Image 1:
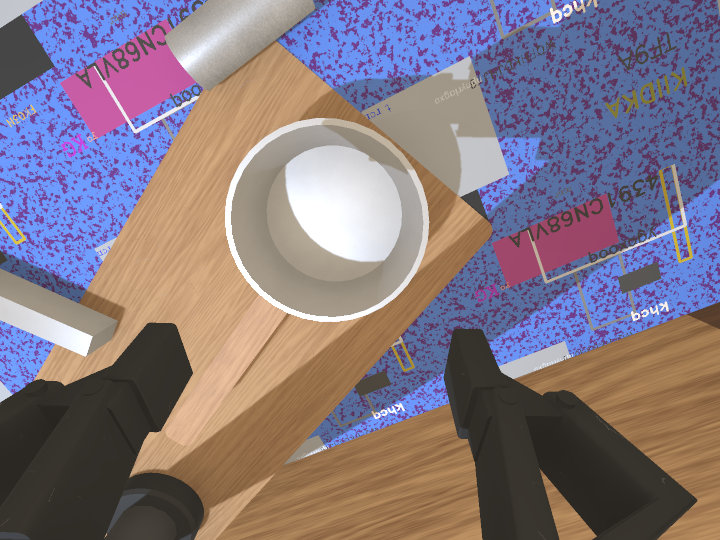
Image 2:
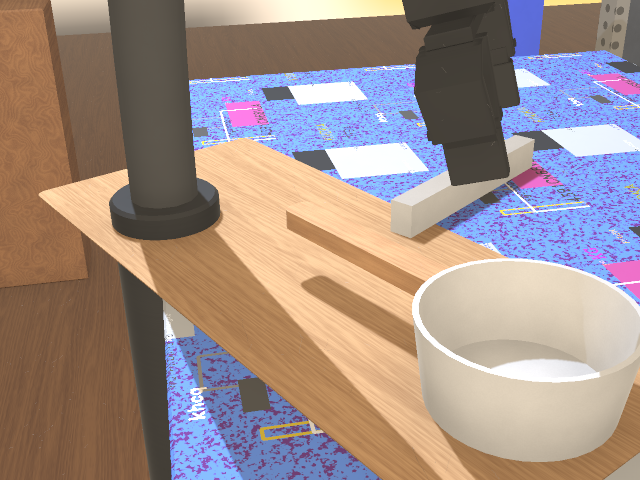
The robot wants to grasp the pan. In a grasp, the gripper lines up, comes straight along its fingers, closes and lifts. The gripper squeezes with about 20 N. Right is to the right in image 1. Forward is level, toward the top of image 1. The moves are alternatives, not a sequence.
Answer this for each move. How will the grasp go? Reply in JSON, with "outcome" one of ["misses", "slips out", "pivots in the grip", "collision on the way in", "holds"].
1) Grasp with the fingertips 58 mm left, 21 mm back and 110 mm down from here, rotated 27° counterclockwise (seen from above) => {"outcome": "pivots in the grip"}
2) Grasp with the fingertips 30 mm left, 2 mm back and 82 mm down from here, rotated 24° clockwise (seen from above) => {"outcome": "misses"}
